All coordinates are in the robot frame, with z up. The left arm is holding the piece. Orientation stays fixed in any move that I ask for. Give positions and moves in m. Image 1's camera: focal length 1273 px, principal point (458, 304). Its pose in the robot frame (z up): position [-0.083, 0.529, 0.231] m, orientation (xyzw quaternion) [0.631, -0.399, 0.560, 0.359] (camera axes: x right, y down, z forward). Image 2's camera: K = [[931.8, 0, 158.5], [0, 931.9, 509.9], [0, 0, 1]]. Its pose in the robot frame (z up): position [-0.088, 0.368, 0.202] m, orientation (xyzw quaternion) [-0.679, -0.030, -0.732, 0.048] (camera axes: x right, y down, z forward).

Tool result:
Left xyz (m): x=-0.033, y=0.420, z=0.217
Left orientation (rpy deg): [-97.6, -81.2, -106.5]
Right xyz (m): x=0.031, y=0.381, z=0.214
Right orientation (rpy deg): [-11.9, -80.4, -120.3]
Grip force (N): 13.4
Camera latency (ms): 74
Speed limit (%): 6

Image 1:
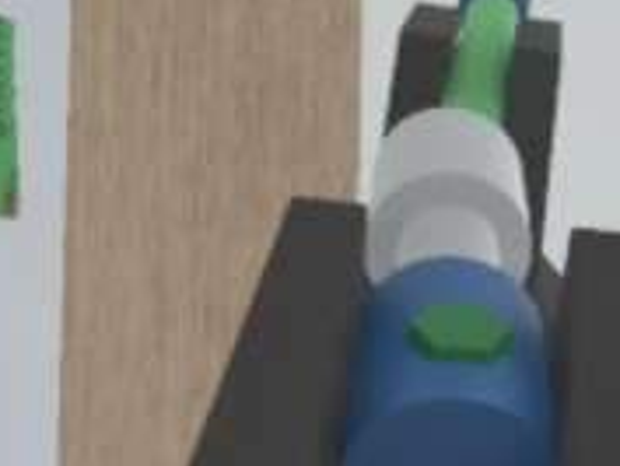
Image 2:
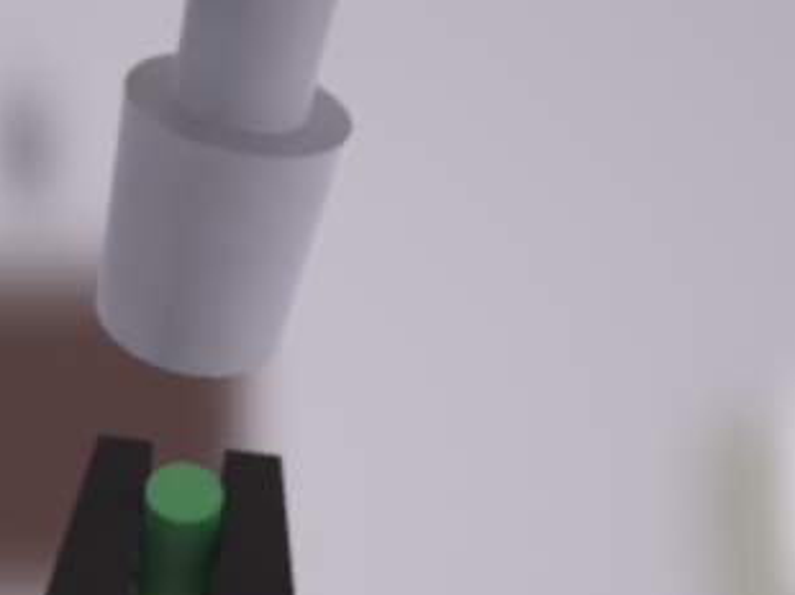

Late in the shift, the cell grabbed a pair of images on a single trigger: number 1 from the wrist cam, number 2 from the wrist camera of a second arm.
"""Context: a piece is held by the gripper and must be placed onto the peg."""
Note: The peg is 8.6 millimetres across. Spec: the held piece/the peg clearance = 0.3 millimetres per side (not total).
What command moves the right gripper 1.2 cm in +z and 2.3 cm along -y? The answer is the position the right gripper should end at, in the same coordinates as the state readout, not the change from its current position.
x=0.031, y=0.358, z=0.226
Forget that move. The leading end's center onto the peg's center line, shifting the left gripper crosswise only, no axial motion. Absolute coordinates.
x=-0.034, y=0.418, z=0.218
